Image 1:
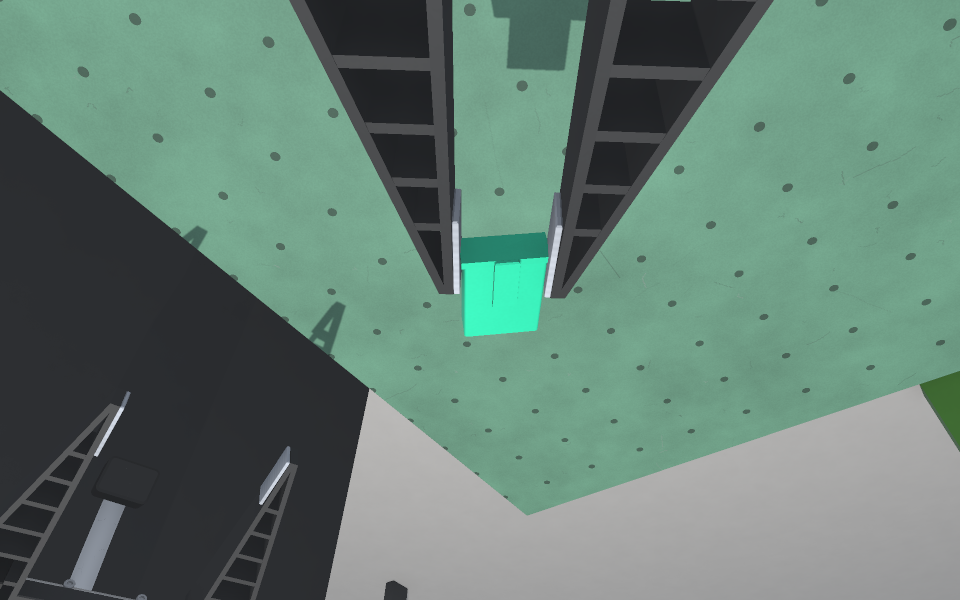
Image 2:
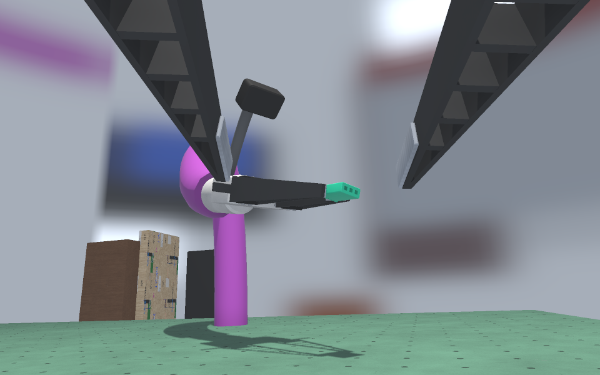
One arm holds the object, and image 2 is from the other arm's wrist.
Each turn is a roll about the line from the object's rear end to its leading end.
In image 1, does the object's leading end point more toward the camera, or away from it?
away
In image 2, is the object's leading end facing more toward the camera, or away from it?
toward
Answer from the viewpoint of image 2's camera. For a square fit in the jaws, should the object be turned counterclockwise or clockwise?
counterclockwise
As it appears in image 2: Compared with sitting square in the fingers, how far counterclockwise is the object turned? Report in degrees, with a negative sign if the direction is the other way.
-9
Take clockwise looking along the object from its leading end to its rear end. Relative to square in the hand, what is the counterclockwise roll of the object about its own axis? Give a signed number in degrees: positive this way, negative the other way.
-9
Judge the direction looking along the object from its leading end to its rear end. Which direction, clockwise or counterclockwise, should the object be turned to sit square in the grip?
counterclockwise
